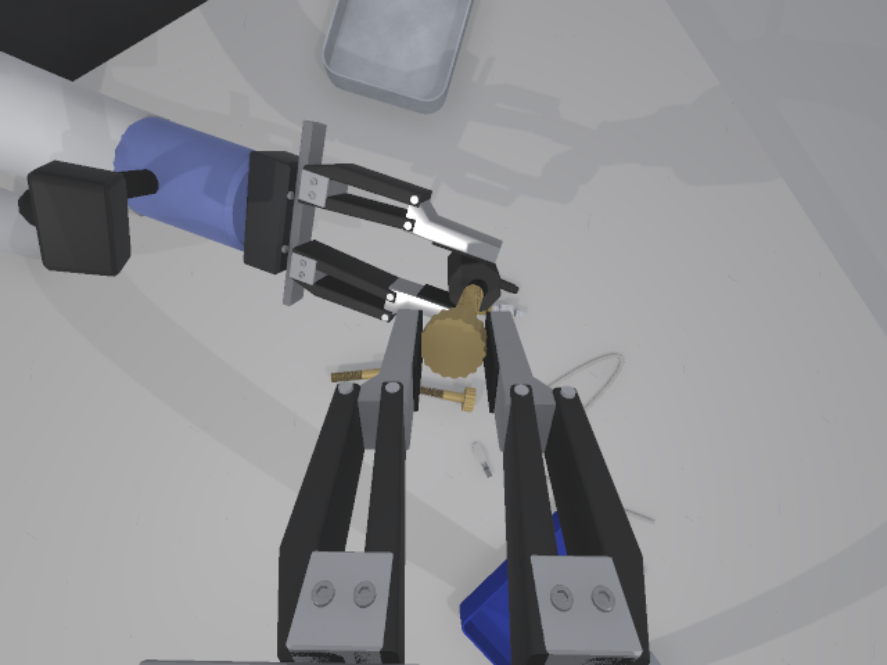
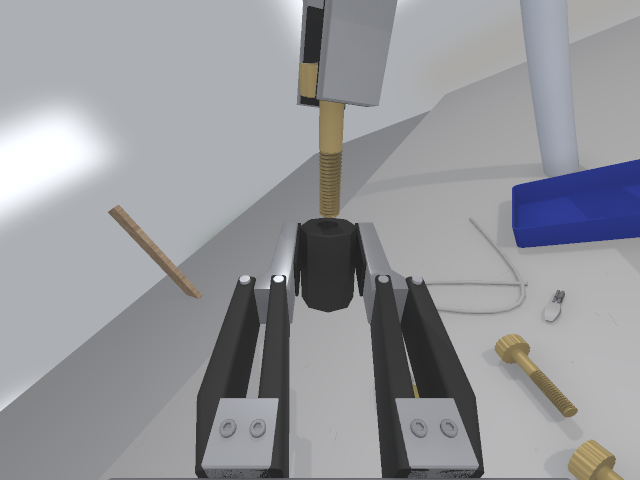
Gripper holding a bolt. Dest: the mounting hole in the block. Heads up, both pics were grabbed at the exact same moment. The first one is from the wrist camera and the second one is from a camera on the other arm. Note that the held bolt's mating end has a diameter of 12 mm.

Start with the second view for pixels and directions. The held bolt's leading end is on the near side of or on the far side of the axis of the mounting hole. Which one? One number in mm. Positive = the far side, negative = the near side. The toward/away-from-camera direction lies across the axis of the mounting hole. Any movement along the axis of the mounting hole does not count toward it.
-2.8
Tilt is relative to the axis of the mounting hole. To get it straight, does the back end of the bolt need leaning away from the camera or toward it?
Away from the camera
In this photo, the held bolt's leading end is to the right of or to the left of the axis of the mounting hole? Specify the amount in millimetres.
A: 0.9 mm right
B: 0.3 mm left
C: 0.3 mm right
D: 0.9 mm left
A
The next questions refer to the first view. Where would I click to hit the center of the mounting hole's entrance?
(477, 289)
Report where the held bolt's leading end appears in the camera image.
(473, 293)
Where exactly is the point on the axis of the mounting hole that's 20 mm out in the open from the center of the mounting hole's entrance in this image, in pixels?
(479, 302)
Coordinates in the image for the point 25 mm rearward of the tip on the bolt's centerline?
(467, 309)
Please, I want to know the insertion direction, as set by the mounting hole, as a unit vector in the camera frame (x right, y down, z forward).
[0.01, -0.46, 0.89]
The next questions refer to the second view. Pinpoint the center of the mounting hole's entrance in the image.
(327, 224)
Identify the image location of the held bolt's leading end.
(329, 213)
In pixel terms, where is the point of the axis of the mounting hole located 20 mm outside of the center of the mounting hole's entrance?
(328, 191)
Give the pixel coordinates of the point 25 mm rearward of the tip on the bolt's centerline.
(330, 171)
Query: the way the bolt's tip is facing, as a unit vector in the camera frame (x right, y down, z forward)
[0.00, 0.83, 0.55]
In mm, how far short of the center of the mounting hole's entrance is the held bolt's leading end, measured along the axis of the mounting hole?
7.9 mm
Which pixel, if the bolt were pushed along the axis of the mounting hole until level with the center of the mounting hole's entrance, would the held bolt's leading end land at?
(329, 226)
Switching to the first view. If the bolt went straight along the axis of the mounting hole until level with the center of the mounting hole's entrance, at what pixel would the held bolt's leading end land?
(472, 289)
